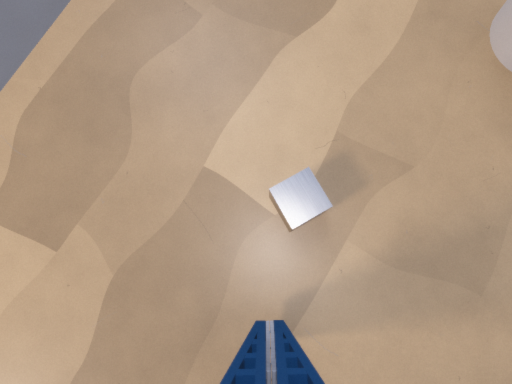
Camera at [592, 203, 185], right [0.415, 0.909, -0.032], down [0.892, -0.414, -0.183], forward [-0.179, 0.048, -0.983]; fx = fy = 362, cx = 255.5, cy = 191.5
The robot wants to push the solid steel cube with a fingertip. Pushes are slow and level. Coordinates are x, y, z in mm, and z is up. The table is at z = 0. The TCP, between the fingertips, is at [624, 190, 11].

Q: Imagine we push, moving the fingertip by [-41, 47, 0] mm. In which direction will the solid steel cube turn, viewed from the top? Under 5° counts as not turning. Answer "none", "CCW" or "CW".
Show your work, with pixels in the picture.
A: The push goes from [270, 336] to [323, 211].
In the picture, it goes mostly up.
The center of mass is at [298, 201].
The push's line passes right of the center of mass.
Pushing up, right of the center of mass, turns it counterclockwise.
Answer: CCW

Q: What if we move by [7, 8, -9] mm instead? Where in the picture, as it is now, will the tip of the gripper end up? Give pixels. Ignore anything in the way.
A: [290, 340]
